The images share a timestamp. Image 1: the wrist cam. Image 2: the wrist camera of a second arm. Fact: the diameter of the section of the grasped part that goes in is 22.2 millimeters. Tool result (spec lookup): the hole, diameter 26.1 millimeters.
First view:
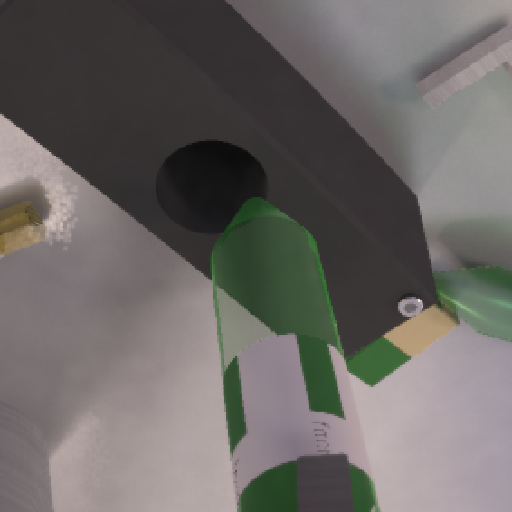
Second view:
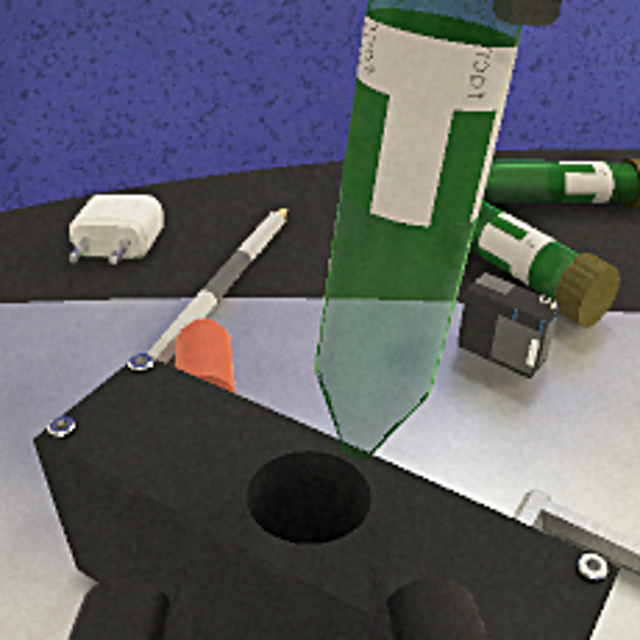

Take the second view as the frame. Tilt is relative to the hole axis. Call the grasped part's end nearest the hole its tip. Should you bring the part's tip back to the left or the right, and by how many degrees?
The right, 6°

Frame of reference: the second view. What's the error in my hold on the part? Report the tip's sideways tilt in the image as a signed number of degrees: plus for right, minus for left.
-6°

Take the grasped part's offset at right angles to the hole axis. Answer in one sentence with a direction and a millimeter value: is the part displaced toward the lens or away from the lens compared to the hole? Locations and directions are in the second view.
It is displaced 4.0 mm away from the lens.

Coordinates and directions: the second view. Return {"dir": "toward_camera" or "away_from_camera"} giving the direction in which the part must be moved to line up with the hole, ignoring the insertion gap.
{"dir": "toward_camera"}

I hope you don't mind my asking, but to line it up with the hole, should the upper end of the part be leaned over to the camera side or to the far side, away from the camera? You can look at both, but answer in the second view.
Camera side

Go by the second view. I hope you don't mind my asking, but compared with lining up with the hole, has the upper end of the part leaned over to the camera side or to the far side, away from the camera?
Far side

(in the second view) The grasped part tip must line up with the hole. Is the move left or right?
left

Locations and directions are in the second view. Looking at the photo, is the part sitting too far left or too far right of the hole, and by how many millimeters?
Too far right, 9.4 mm

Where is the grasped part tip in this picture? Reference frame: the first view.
(255, 207)

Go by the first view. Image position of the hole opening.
(211, 188)

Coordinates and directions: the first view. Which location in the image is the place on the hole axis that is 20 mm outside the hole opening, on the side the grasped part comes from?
(206, 237)

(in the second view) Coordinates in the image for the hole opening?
(308, 495)

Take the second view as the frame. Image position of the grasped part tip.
(357, 451)

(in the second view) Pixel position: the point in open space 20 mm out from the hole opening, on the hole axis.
(309, 424)

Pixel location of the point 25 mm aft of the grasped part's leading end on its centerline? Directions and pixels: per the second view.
(378, 351)

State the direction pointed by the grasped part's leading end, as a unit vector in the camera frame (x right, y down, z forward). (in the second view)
[-0.09, 0.71, 0.70]

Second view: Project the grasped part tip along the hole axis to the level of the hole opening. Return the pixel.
(354, 483)

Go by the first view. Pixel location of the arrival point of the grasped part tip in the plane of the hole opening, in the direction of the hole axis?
(256, 185)
